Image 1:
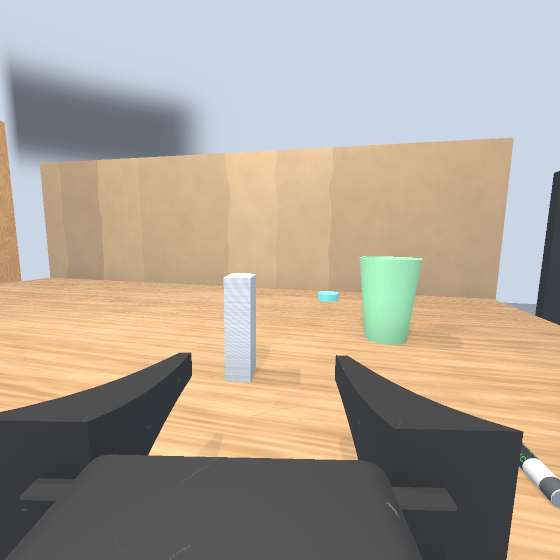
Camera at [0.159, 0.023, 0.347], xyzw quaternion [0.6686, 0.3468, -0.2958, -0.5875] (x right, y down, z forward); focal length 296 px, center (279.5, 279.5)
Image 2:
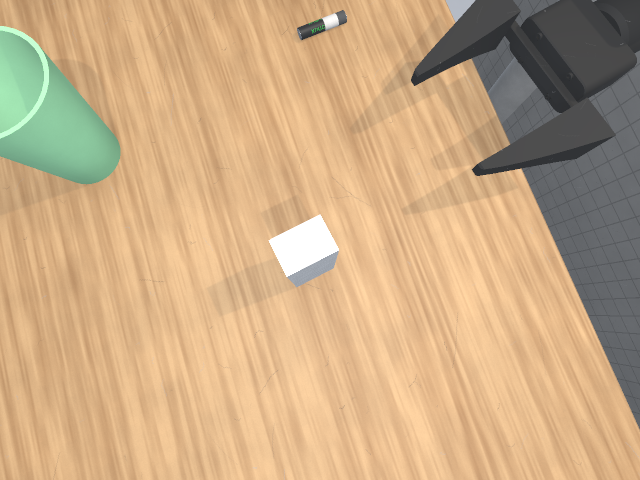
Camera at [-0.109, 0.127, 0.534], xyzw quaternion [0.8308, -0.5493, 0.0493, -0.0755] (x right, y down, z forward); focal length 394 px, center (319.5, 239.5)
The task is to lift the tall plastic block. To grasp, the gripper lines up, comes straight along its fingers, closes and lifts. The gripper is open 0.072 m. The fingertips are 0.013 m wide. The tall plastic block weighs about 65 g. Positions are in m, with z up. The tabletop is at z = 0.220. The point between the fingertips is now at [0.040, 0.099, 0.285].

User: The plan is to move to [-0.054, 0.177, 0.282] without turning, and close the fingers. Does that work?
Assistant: No

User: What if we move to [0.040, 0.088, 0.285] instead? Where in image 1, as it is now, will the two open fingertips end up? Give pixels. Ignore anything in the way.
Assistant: [168, 368] and [318, 370]

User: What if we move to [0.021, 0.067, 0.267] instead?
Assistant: [115, 399] and [259, 402]
